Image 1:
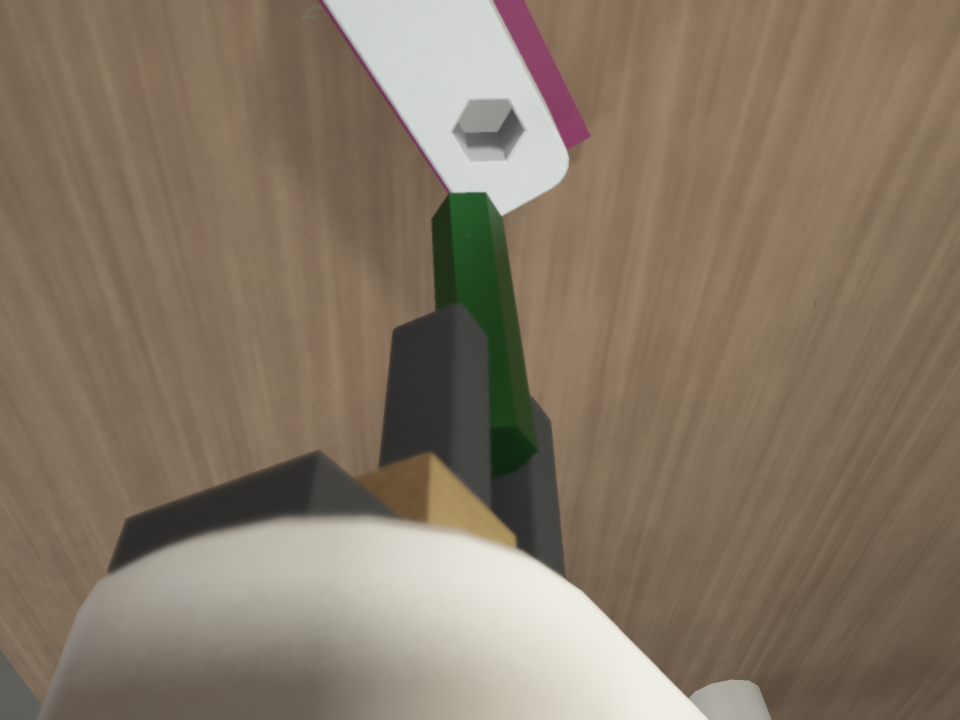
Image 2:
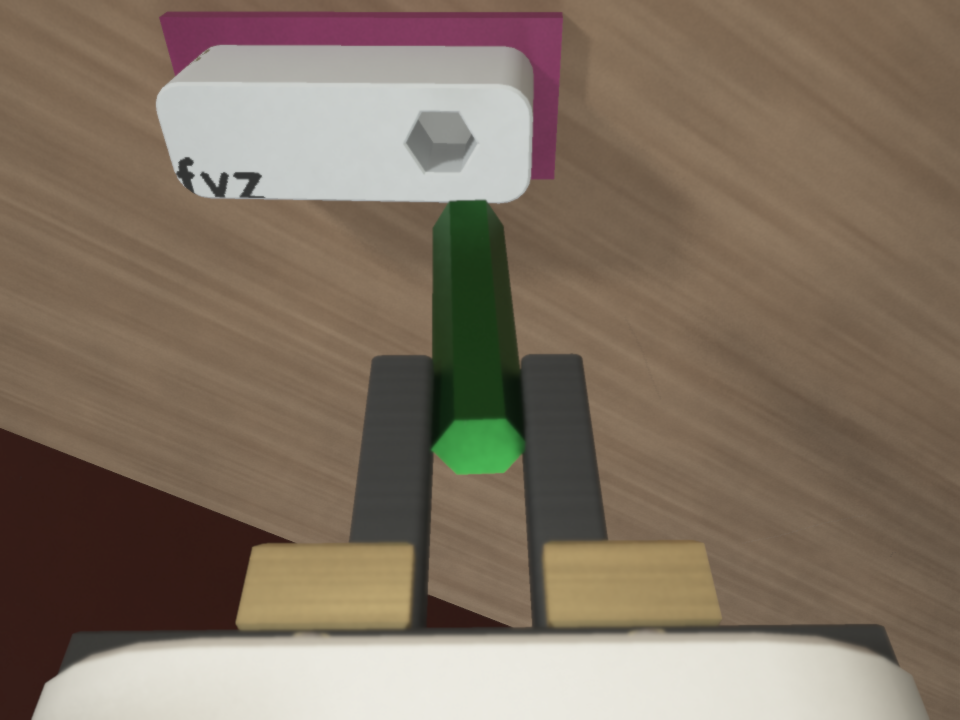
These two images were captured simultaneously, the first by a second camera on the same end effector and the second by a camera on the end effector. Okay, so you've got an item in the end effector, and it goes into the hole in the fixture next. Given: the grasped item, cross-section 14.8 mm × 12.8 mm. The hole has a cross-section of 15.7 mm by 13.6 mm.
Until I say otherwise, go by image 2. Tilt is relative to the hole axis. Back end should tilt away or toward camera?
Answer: toward
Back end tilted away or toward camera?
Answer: away
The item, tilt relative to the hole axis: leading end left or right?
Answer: left
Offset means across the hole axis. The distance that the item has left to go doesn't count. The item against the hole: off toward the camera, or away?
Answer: away
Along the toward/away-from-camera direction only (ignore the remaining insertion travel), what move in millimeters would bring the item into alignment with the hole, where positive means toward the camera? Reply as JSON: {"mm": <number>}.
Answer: {"mm": 9.1}
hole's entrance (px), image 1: (488, 132)
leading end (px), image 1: (467, 218)
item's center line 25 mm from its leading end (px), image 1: (475, 300)
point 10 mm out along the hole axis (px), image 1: (493, 152)
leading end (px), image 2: (468, 226)
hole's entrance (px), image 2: (441, 144)
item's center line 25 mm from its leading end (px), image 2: (472, 303)
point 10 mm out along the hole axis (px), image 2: (436, 163)
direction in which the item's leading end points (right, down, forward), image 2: [-0.04, -0.70, 0.72]
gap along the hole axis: 16.5 mm
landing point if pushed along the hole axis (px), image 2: (473, 190)
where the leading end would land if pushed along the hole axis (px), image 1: (461, 182)
